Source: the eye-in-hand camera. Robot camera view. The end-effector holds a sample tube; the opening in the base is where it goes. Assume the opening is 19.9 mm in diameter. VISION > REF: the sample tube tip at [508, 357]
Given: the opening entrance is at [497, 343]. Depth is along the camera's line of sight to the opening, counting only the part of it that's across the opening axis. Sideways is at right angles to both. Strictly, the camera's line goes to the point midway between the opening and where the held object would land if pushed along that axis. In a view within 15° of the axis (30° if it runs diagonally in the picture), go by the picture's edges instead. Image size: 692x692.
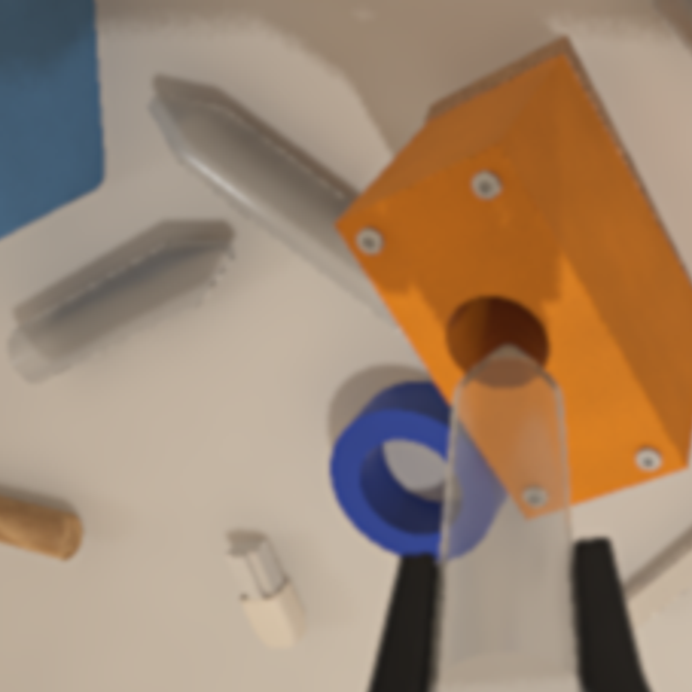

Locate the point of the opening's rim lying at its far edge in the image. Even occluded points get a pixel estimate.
[478, 383]
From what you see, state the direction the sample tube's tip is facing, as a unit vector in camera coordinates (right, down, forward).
[0.00, -0.46, 0.89]
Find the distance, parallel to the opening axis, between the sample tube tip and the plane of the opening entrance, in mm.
4.2 mm
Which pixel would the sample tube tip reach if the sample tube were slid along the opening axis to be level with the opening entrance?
[513, 345]
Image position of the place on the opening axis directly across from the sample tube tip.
[491, 354]
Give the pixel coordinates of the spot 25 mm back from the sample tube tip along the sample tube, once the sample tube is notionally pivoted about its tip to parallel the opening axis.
[471, 435]
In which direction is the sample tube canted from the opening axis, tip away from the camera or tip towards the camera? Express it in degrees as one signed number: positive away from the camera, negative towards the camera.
6.9
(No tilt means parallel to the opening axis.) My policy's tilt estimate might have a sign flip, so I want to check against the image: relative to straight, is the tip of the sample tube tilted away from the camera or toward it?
The tip is tilted away from the camera.
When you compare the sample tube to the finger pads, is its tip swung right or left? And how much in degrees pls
0.0°
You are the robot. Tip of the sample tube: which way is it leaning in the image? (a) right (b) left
b
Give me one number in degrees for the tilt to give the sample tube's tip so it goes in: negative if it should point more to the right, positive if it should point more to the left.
-11.7°
